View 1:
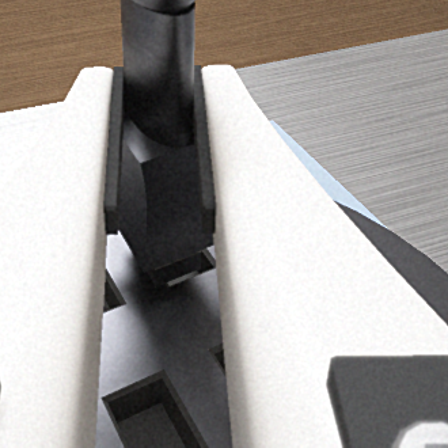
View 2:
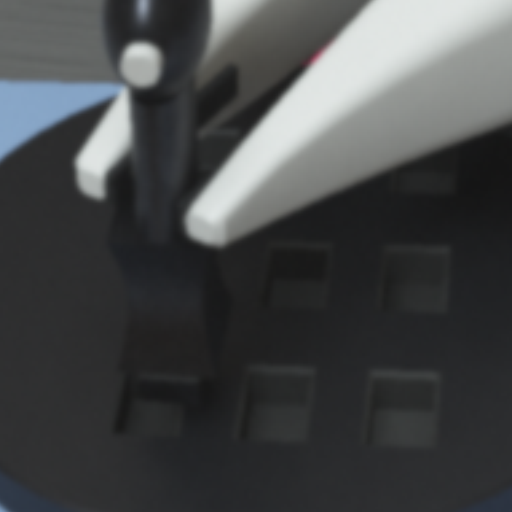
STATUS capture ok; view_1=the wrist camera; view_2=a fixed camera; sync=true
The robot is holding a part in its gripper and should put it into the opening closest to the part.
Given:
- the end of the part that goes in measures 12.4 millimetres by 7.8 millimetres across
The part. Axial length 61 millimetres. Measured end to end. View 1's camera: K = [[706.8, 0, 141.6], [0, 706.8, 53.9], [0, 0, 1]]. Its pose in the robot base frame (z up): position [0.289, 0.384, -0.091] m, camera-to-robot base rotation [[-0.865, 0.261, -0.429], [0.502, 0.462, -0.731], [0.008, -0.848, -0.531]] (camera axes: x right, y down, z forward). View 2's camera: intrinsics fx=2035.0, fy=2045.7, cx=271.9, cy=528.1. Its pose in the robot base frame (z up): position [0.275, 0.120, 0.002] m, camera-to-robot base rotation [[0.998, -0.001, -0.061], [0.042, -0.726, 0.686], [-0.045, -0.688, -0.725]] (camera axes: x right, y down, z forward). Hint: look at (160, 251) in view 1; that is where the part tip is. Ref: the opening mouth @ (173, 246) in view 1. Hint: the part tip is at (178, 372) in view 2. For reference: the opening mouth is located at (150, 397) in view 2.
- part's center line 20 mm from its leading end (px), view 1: (158, 155)
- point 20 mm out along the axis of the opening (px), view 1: (177, 152)
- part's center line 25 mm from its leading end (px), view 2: (169, 221)
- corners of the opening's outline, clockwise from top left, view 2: (127, 363), (188, 365), (174, 432), (111, 430)
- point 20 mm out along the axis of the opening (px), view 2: (136, 279)
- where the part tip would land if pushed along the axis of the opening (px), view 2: (179, 387)
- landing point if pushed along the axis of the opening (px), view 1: (160, 262)

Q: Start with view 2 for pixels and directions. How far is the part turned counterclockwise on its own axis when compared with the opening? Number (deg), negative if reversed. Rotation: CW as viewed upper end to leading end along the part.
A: -1

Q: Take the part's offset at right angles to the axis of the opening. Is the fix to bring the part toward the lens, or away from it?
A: Toward the lens, 1.4 mm.

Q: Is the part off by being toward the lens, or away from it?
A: Away from the lens, 1.4 mm.

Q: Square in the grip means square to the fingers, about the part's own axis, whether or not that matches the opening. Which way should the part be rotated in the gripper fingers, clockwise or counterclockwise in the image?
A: Clockwise

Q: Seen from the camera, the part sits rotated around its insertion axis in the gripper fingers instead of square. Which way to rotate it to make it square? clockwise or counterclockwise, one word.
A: clockwise

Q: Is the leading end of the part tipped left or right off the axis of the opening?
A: left

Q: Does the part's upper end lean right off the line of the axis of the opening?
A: yes
